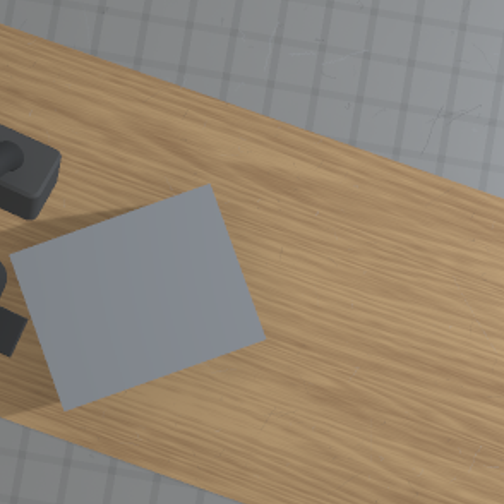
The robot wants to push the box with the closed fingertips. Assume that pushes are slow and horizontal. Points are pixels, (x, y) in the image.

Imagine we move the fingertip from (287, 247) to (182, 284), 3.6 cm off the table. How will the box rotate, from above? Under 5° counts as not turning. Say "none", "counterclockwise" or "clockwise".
none

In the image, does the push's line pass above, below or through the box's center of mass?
Through it
